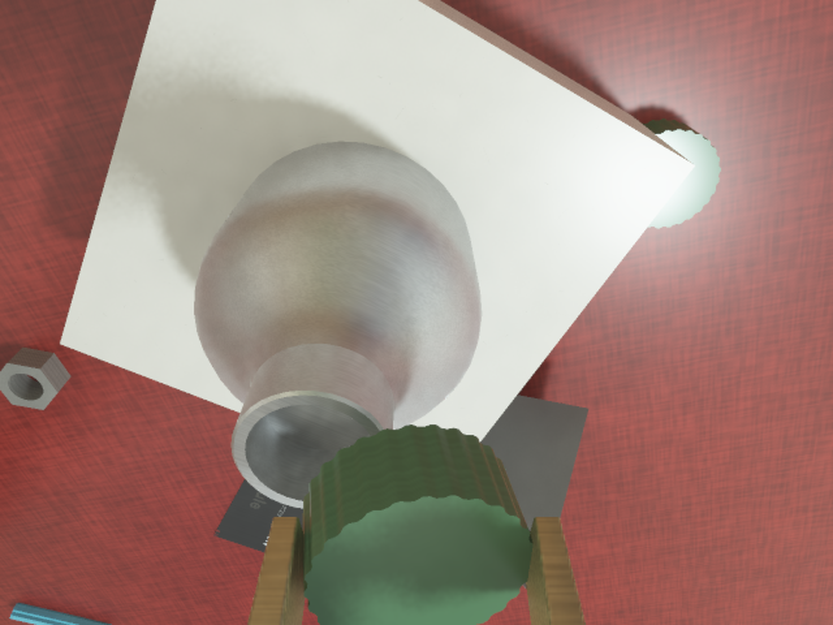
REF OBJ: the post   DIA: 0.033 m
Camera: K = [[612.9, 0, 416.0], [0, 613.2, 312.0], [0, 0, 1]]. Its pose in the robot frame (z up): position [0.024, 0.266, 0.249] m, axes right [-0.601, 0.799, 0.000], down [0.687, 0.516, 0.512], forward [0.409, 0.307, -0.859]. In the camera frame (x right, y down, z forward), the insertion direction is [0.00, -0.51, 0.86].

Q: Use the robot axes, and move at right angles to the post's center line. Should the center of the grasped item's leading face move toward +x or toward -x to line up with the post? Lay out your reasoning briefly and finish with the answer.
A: Move to the right ≈ -20.0 mm, along [-0.49, 0.87, 0.00]
Move away from the viewer ≈ 0.0 mm, along [0.87, 0.49, 0.00]
x: -20.0 × -0.49 + 0.0 × 0.87 = 9.8 mm
=> +x

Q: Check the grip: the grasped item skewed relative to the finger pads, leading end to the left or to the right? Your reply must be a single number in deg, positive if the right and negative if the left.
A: -10

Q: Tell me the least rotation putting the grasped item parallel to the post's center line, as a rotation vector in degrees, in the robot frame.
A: [8, 5, 0]

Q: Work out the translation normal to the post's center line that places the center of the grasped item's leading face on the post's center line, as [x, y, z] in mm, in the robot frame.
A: [9.9, -17.4, 0.0]

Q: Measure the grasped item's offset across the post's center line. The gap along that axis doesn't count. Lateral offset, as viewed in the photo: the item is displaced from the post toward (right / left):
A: Right

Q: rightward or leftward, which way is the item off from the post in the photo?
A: rightward

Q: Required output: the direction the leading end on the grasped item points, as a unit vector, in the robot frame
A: [0.09, -0.14, -0.99]
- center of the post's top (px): (311, 456)
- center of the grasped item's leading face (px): (407, 503)
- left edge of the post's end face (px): (233, 448)
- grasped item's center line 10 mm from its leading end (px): (416, 546)
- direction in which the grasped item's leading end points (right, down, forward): [-0.17, -0.52, 0.84]
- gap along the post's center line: 10.1 mm
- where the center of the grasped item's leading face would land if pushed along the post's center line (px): (408, 465)
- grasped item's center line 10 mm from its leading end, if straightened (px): (406, 546)
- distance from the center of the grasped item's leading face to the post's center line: 20.0 mm
